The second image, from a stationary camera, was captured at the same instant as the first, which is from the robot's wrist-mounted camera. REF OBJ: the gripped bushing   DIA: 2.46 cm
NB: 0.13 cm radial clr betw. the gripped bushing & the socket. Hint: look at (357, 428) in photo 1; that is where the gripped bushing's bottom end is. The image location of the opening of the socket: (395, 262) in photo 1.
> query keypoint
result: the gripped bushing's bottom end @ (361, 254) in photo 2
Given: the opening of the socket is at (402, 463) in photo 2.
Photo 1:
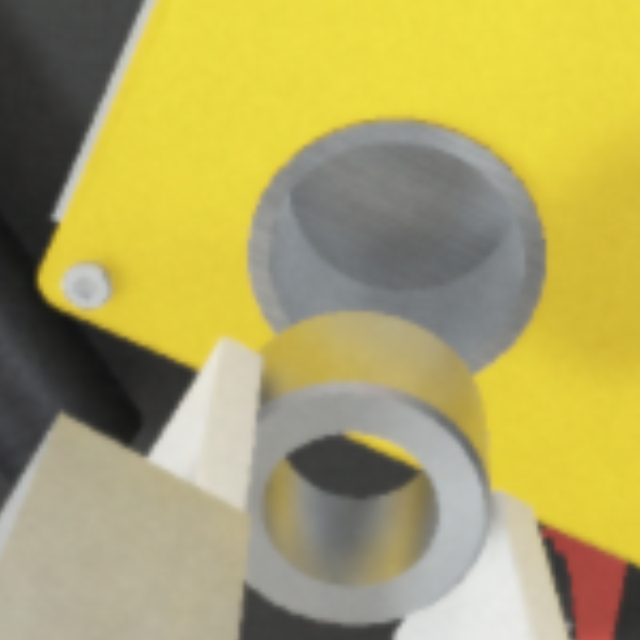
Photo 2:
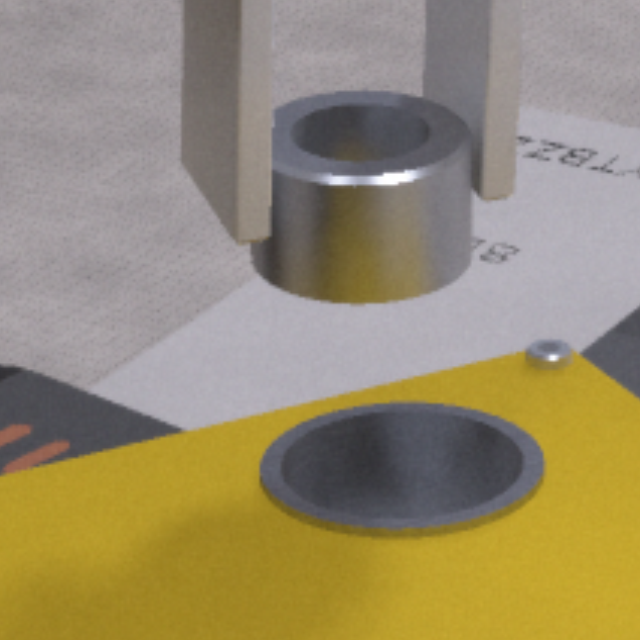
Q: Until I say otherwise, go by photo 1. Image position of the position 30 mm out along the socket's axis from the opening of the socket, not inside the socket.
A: (382, 404)
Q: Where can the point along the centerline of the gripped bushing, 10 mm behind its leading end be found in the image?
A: (352, 482)
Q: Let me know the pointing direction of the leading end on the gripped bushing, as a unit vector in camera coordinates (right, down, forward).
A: [0.06, -0.39, 0.92]
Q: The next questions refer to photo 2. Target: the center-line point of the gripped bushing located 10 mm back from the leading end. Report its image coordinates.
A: (360, 172)
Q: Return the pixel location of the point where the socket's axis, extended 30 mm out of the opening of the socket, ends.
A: (395, 215)
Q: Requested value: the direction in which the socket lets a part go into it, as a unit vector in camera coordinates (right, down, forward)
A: [0.02, 0.92, 0.39]
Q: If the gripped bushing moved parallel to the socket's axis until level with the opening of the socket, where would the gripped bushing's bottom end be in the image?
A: (367, 439)
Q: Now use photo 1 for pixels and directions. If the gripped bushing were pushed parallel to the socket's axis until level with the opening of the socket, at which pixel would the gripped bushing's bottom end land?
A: (370, 321)
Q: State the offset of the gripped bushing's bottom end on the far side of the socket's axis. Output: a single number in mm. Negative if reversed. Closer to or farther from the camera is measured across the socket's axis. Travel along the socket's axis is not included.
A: 7
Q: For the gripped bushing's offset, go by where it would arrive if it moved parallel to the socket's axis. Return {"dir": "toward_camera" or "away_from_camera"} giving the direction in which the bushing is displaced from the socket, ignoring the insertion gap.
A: {"dir": "away_from_camera"}
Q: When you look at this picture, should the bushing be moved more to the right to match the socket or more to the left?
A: right
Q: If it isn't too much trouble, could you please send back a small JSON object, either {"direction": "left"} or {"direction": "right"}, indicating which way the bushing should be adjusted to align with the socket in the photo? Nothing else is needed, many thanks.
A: {"direction": "right"}
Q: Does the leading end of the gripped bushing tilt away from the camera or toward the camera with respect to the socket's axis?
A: away
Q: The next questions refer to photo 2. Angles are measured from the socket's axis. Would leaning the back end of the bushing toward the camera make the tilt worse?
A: Yes
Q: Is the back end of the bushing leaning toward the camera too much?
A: Yes
